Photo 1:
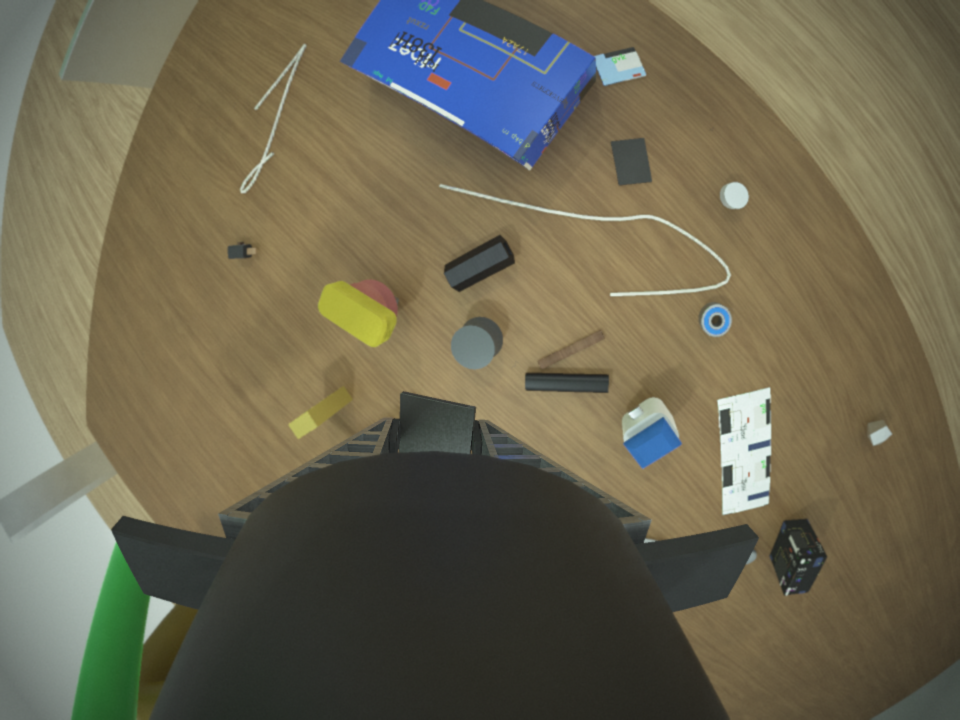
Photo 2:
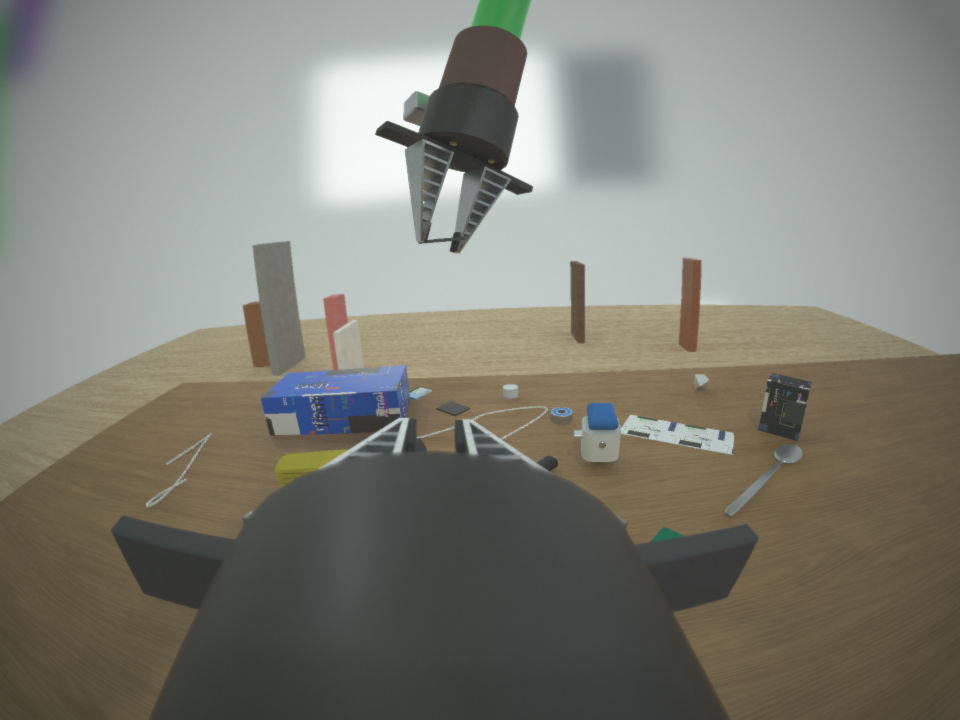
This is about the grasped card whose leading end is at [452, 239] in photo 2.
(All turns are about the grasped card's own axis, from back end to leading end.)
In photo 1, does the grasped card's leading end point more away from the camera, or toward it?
away

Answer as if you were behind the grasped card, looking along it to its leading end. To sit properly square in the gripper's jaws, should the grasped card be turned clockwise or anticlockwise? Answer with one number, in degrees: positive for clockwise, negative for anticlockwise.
-20.1
